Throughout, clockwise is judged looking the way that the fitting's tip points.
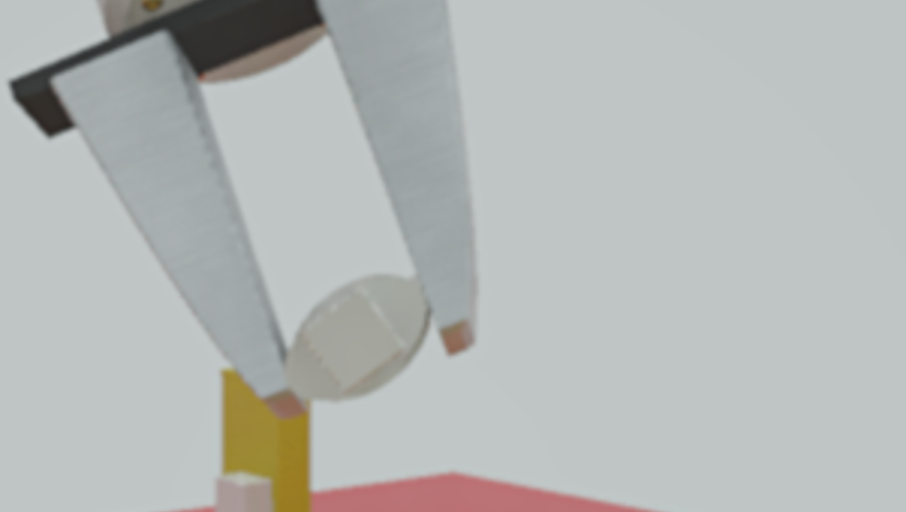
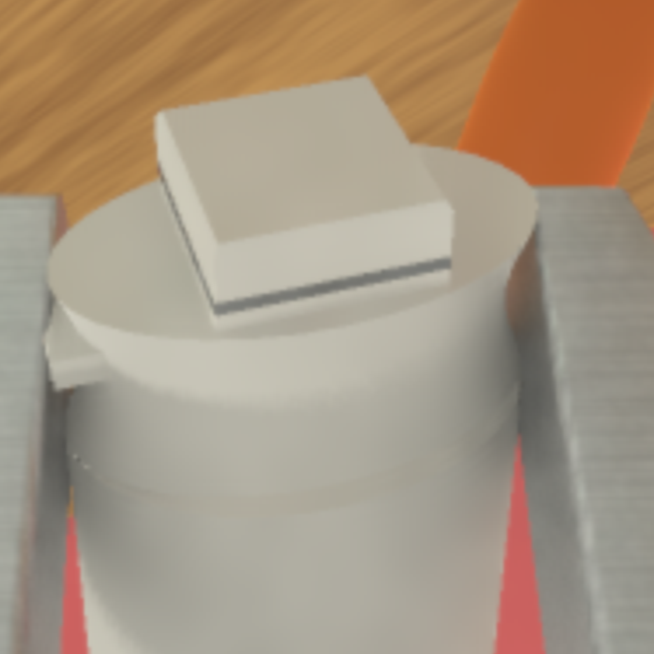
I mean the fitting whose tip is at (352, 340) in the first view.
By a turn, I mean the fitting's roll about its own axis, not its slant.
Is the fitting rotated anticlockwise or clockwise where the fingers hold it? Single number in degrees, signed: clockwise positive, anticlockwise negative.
16
